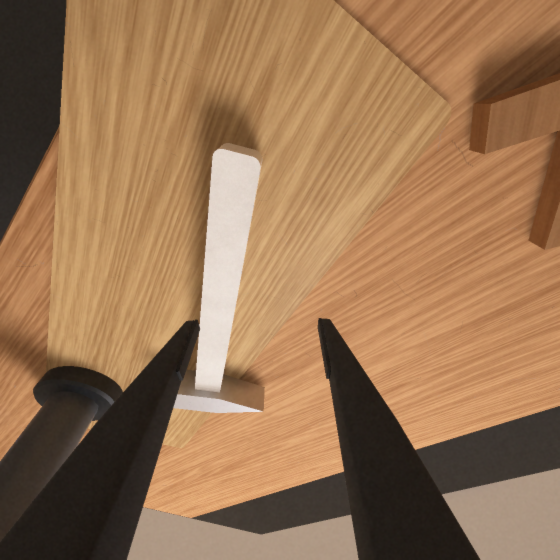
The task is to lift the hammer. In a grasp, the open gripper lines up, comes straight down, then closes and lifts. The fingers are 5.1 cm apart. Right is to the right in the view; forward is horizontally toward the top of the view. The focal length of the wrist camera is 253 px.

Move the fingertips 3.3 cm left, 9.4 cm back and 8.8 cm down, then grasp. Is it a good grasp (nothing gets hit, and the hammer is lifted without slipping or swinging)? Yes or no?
No

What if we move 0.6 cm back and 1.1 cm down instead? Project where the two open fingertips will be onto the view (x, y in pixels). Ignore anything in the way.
(207, 315) and (313, 314)

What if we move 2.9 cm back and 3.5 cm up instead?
(189, 443) and (322, 442)
